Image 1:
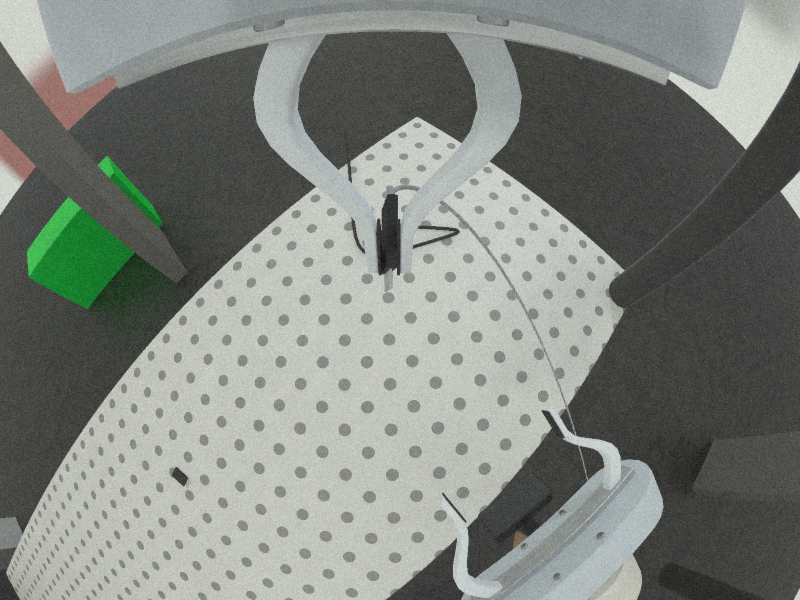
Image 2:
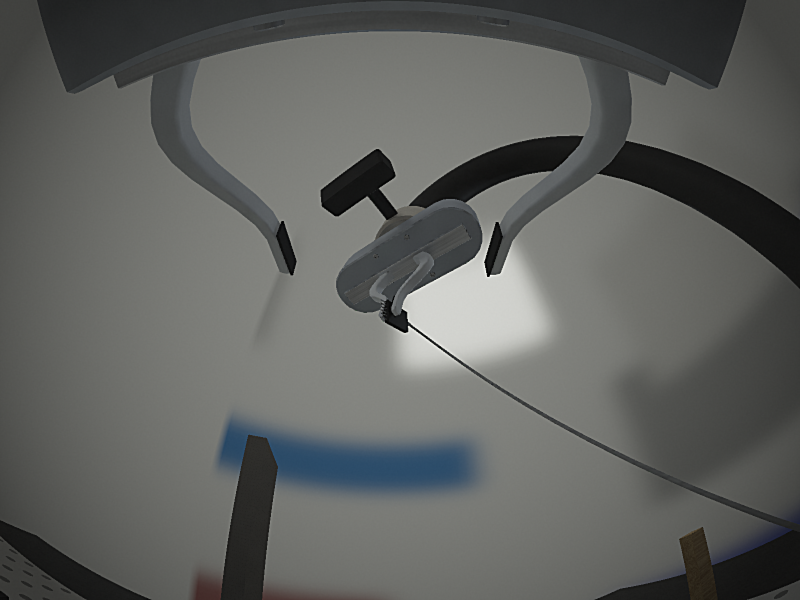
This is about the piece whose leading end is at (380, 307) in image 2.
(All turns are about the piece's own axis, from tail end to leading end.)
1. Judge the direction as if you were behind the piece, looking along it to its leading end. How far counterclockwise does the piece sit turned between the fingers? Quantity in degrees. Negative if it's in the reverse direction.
10
